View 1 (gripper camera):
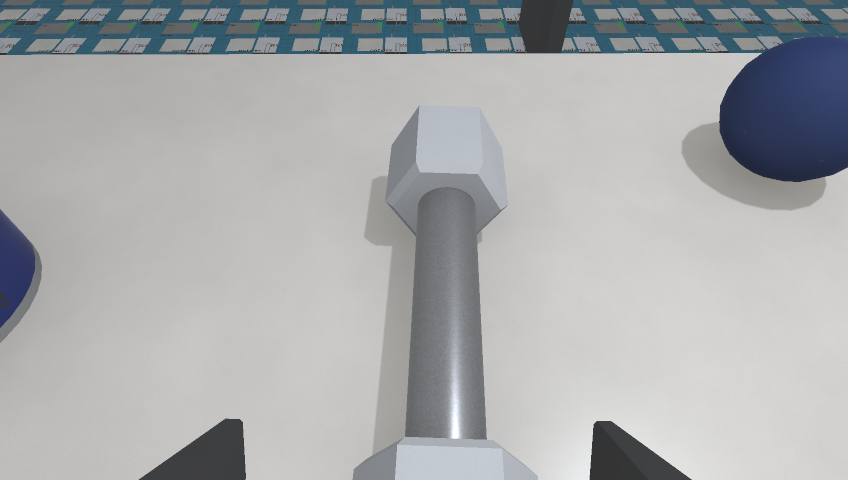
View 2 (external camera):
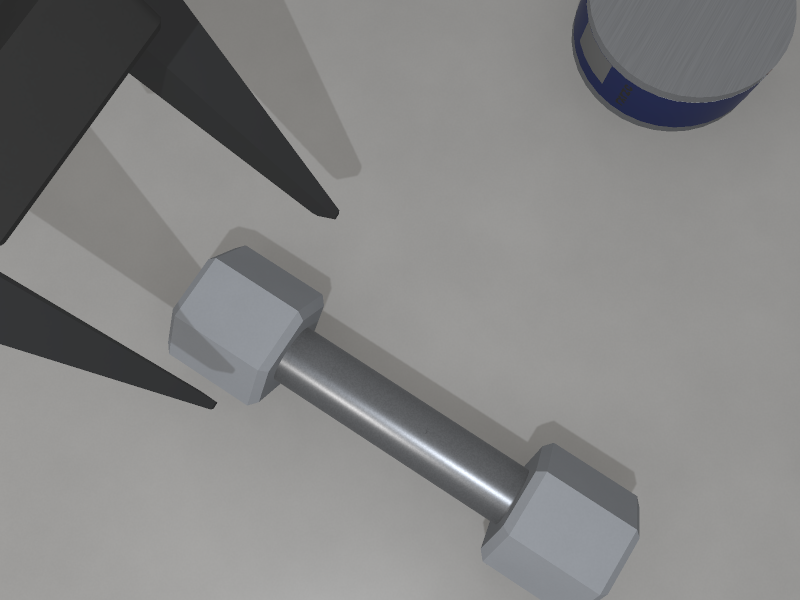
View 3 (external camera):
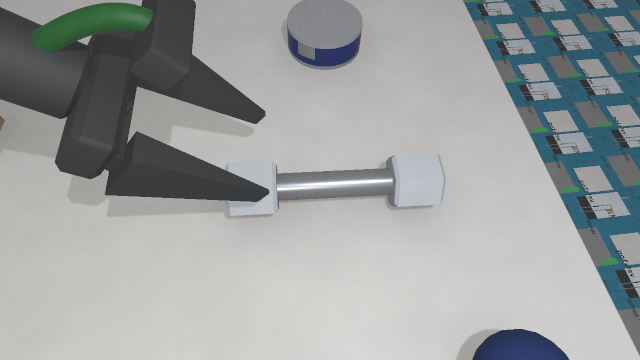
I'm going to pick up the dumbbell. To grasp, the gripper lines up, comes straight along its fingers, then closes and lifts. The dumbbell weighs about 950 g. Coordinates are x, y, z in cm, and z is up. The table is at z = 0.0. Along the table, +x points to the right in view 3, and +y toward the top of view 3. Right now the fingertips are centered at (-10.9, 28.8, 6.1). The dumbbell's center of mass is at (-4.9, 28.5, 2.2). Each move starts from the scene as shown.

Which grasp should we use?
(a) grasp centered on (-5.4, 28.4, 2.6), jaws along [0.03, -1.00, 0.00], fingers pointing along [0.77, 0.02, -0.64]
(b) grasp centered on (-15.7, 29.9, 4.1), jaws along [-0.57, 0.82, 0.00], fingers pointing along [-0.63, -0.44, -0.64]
(a)

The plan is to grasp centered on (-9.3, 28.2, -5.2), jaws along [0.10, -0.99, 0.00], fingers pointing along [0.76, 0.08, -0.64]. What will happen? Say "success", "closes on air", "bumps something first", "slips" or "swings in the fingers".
bumps something first

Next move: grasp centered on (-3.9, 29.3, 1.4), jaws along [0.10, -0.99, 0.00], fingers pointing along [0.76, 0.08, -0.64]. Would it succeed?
Yes

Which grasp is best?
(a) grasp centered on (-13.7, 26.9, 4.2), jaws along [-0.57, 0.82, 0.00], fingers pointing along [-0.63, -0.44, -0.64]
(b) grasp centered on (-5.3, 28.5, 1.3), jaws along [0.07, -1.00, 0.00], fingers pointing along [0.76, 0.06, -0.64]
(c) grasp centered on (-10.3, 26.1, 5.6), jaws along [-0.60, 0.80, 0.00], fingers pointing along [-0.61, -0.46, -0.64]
(b)

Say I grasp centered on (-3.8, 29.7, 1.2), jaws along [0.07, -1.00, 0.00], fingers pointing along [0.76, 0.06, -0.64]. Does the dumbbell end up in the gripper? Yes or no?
Yes

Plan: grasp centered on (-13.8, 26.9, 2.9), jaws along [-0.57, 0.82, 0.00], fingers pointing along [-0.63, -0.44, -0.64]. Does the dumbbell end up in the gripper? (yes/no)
no

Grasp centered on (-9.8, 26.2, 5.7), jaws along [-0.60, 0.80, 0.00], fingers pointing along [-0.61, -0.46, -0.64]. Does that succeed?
No.

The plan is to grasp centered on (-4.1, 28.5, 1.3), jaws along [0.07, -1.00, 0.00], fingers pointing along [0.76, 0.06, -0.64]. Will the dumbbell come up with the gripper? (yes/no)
yes

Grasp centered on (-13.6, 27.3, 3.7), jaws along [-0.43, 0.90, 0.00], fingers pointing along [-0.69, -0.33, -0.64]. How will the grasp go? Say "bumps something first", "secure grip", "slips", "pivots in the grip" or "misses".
slips

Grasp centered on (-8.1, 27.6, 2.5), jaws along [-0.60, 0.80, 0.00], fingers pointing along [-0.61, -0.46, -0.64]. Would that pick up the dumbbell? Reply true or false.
false

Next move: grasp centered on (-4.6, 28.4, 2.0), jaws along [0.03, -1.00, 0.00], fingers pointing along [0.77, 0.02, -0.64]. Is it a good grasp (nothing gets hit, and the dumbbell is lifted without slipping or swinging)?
Yes.

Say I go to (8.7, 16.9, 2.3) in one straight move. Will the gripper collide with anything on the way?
Yes.
